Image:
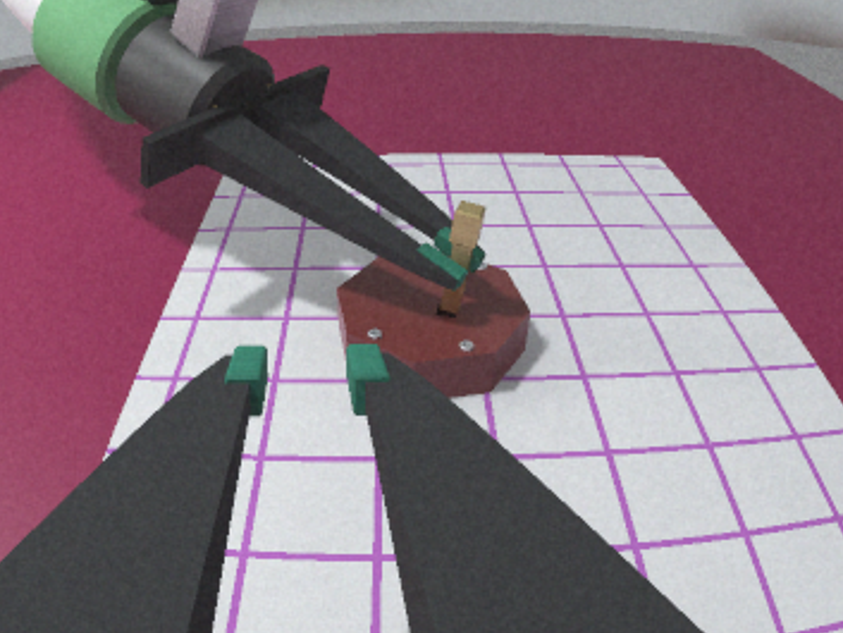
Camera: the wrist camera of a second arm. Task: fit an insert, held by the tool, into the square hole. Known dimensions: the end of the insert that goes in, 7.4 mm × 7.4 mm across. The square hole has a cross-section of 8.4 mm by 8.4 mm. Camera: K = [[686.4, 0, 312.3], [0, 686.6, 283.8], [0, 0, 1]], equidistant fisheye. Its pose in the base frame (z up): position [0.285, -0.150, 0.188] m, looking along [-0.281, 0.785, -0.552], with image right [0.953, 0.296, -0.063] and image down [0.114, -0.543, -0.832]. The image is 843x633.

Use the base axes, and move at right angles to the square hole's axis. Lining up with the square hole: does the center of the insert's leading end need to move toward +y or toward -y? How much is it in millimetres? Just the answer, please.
0 mm
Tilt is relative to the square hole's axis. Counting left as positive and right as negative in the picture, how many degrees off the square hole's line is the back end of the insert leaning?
-7°
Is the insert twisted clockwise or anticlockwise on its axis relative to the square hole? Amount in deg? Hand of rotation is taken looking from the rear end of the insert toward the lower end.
Can't tell exactly from this view: probably between 31° clockwise and 23° anticlockwise. I'd look again from closer, or from another side.
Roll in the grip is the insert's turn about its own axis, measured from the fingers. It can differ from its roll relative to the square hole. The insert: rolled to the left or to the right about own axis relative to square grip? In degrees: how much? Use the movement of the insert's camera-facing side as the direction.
Can't tell exactly from this view: somewhere between 29° left and 25° right. I'd look again from closer, or from another side.
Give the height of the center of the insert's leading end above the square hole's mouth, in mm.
2 mm
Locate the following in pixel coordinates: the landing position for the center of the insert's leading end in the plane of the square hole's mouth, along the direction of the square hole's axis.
[450, 310]
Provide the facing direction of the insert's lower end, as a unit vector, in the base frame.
[-0.13, 0.00, -0.99]
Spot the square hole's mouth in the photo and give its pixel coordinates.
[447, 310]
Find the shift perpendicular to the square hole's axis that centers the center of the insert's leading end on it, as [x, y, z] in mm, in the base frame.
[-1.2, -0.4, 0.0]
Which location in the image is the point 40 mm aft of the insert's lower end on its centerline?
[468, 223]
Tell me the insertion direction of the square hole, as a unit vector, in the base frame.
[0.00, 0.00, -1.00]
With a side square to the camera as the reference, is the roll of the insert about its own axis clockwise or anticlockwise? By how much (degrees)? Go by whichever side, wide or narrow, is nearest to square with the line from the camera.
Can't tell exactly from this view: probably between 33° clockwise and 20° anticlockwise. I'd look again from closer, or from another side.
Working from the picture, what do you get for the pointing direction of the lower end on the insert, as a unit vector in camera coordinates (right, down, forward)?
[-0.06, 0.81, 0.58]
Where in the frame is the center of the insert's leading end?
[450, 306]
